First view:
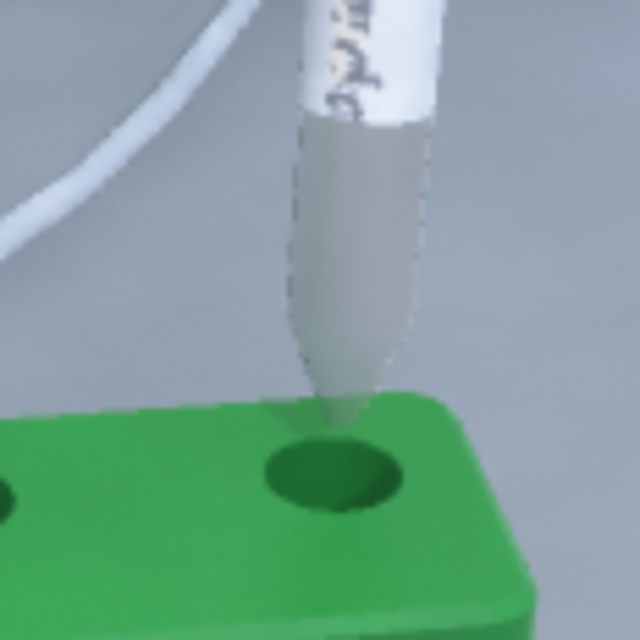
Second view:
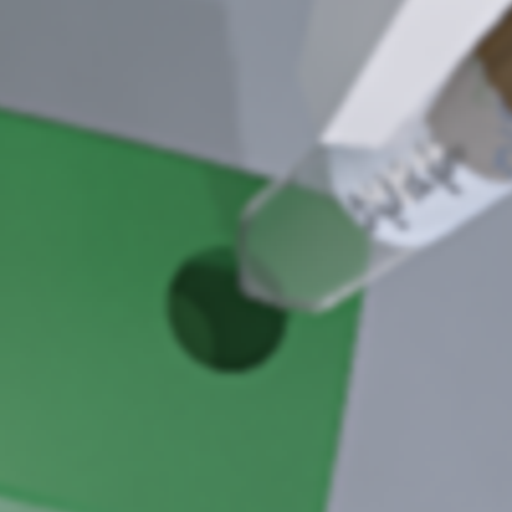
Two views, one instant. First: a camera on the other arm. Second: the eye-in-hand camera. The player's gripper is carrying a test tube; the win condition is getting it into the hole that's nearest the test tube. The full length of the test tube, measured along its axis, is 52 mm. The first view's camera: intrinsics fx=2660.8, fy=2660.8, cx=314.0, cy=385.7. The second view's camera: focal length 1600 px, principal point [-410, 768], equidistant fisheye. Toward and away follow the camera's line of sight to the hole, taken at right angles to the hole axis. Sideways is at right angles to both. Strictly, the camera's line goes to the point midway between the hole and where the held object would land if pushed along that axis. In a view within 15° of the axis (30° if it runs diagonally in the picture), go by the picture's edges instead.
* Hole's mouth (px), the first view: [333, 473]
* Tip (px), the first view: [340, 421]
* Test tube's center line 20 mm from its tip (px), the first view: [360, 177]
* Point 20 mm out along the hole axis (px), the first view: [343, 247]
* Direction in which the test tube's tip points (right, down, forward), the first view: [-0.07, 0.93, 0.36]
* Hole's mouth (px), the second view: [227, 309]
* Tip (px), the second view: [253, 281]
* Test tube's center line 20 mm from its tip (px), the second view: [359, 202]
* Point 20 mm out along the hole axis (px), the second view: [305, 269]
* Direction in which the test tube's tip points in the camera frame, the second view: [0.00, 0.01, 1.00]
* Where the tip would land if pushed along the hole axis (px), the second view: [241, 288]
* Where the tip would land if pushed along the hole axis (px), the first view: [338, 458]
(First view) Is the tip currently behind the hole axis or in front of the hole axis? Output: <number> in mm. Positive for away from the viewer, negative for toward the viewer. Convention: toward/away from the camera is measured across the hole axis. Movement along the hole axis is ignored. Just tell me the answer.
2
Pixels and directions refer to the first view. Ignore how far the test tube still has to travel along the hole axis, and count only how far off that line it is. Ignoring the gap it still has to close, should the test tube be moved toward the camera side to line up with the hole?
Yes
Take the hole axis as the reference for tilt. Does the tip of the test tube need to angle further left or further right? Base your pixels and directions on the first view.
Further right
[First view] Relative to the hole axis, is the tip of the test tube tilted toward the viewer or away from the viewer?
Toward
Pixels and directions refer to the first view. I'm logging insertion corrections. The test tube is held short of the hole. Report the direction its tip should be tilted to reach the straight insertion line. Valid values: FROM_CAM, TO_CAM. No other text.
FROM_CAM
